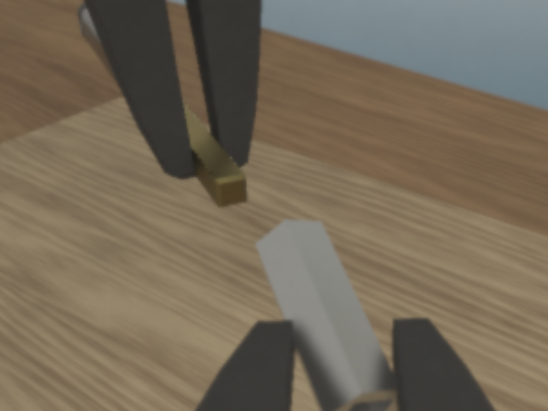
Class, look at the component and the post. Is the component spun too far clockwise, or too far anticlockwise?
clockwise

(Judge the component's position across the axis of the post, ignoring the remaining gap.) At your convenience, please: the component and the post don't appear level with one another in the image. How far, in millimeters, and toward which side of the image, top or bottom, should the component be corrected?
Toward the bottom, 4.0 mm

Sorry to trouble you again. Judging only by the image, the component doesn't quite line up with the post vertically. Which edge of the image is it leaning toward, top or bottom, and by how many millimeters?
Top, 4.0 mm

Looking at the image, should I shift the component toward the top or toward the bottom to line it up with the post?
Shift it toward the bottom of the image.

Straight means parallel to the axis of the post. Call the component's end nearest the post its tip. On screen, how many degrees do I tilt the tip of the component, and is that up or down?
19°, down

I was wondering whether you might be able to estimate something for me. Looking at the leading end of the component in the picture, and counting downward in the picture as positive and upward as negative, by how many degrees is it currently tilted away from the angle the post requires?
-19°

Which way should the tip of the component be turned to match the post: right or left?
Left

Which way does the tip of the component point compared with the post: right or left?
Right
